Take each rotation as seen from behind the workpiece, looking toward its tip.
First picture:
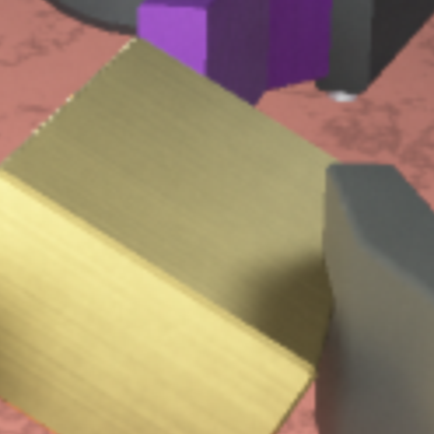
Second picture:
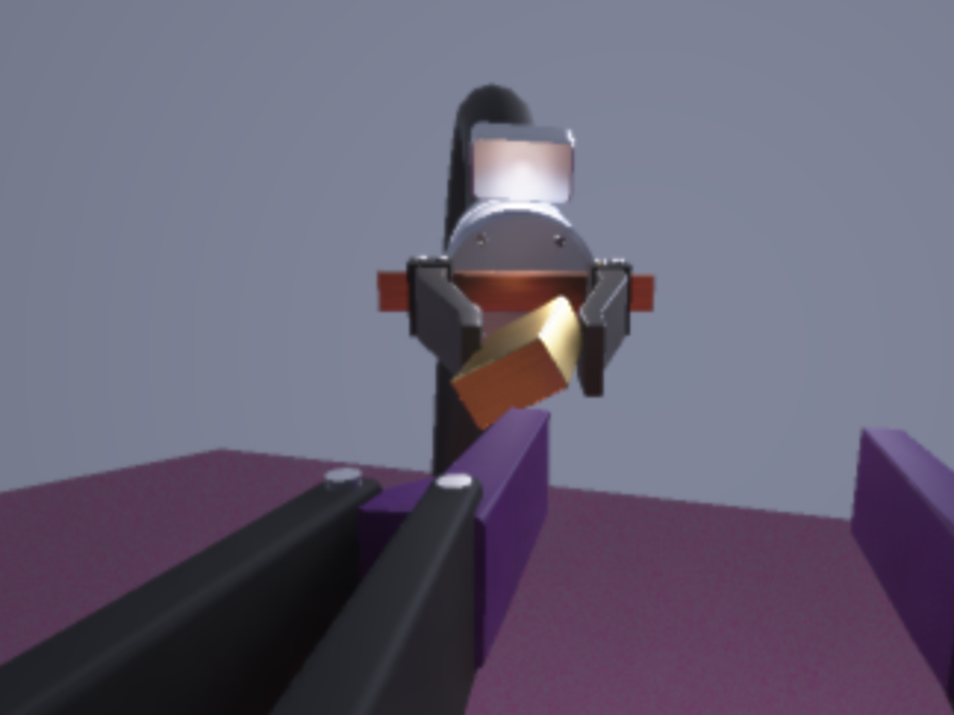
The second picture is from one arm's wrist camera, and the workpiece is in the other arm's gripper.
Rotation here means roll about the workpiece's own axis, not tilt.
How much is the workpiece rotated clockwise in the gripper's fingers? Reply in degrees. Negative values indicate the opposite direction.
29
